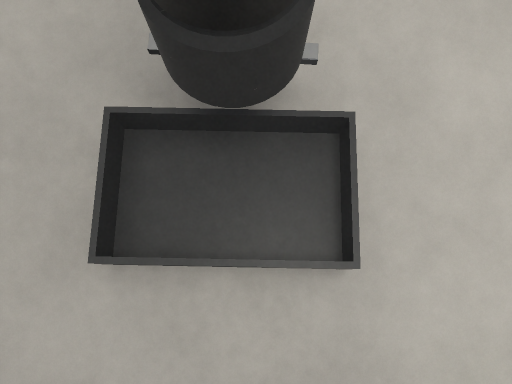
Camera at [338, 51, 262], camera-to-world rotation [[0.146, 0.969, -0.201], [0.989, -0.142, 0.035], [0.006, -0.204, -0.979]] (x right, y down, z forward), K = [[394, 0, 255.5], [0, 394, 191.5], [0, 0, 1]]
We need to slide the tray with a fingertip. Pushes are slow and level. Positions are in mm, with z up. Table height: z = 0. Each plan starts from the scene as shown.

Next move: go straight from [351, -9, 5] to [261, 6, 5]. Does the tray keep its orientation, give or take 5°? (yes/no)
no

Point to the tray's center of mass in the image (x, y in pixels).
[229, 191]

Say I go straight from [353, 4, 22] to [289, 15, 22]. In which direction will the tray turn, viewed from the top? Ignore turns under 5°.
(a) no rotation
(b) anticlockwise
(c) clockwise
c

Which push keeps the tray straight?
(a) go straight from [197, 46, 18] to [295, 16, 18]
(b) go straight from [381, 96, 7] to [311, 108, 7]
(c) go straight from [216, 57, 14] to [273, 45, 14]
(c)
